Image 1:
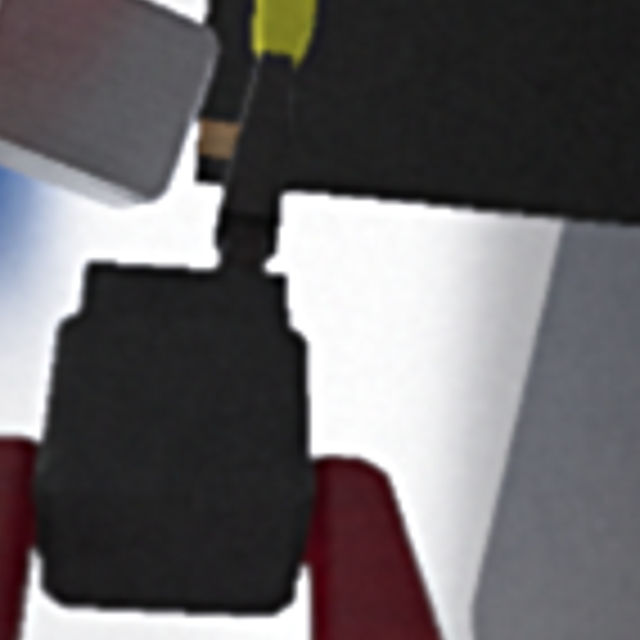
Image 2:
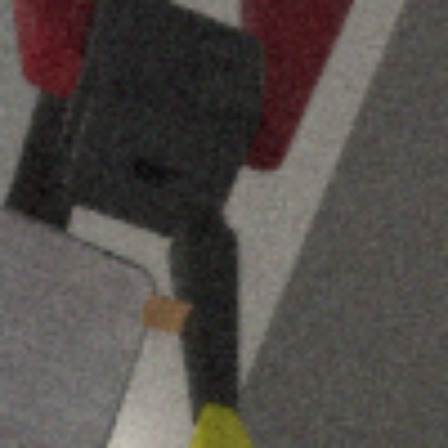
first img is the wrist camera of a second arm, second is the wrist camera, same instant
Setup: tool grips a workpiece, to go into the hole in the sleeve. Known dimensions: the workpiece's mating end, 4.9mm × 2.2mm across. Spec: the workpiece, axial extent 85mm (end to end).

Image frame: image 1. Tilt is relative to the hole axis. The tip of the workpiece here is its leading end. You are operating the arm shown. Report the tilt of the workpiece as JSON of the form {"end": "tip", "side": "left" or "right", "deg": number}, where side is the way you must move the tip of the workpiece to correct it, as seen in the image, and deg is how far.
{"end": "tip", "side": "right", "deg": 6}
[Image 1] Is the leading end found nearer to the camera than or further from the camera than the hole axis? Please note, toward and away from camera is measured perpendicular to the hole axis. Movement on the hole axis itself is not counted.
Further
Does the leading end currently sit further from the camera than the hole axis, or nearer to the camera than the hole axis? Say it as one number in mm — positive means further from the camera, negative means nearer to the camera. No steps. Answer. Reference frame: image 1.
+3.7
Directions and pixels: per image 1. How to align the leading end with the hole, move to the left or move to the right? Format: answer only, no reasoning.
Left
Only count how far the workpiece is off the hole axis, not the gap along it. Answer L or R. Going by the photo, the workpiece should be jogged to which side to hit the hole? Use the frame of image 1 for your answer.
L
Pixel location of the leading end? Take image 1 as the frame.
[240, 273]
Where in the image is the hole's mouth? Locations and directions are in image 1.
[184, 326]
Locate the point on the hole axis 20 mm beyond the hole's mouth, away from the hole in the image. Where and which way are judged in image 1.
[193, 171]
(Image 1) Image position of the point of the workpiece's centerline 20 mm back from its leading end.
[263, 135]
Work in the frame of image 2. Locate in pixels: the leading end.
[200, 215]
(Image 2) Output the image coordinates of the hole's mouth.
[153, 174]
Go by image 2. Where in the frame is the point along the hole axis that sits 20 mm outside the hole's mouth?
[139, 279]
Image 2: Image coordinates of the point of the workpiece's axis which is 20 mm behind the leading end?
[209, 335]
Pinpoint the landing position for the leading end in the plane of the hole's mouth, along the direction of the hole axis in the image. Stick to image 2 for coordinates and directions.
[205, 162]
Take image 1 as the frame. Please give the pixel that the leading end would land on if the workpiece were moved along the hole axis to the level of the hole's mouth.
[237, 359]
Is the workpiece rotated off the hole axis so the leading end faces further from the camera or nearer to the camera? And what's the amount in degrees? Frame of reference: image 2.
Nearer, 1°
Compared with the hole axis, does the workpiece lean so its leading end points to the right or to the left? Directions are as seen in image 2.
Left
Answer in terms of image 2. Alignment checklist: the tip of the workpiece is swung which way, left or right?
left
